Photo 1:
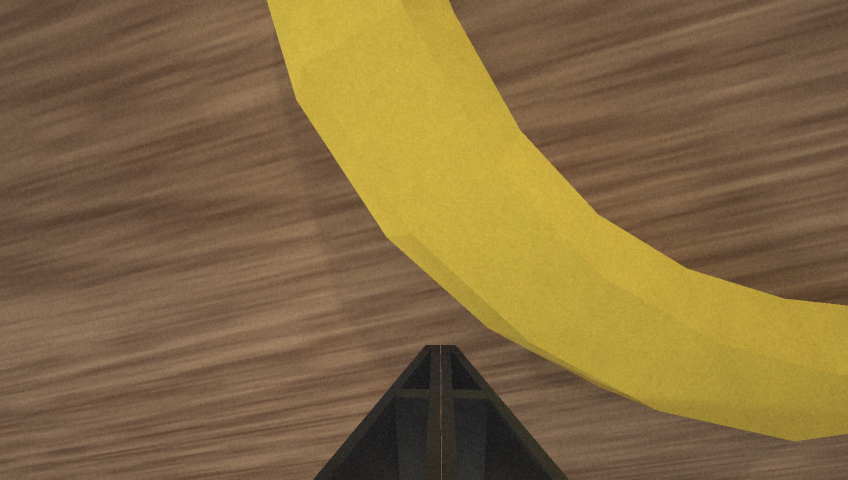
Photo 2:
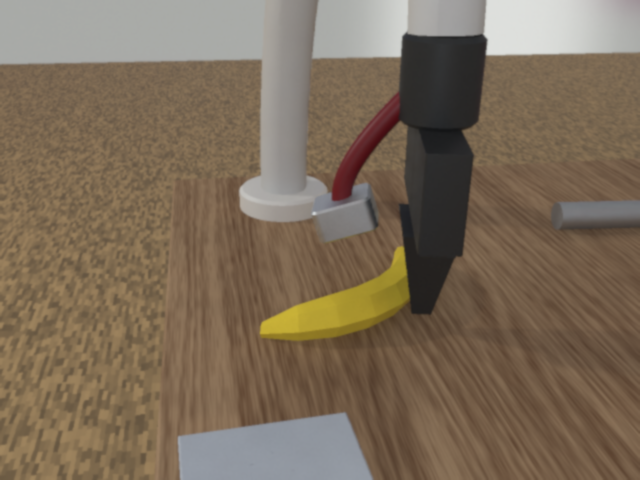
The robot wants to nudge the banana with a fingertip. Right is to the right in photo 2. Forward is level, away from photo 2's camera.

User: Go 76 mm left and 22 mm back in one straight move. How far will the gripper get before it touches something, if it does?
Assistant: About 19 mm
